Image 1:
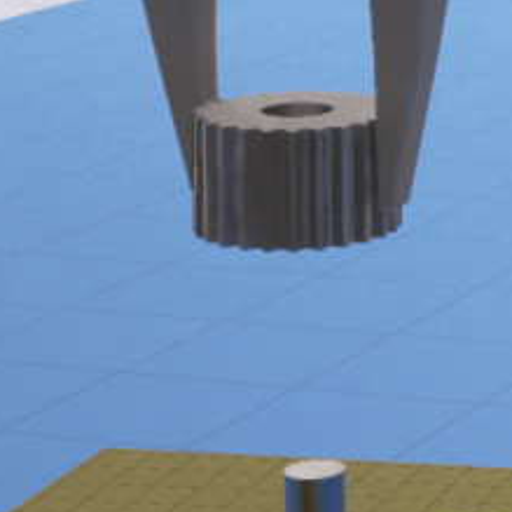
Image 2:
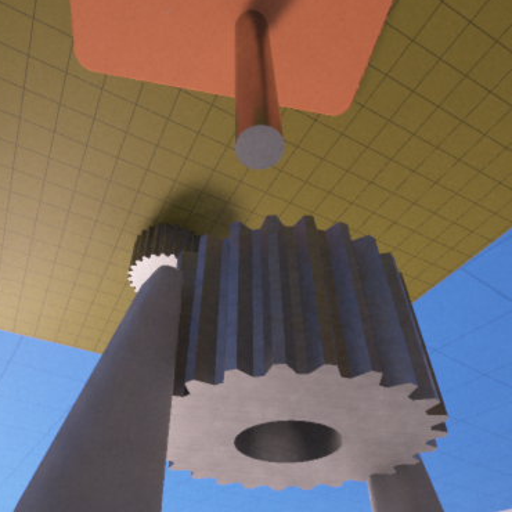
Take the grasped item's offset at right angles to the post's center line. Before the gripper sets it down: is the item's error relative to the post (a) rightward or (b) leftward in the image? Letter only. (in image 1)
b
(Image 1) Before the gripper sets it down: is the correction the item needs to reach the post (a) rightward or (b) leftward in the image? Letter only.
a
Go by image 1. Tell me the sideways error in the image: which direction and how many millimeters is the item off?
Left, 1 mm
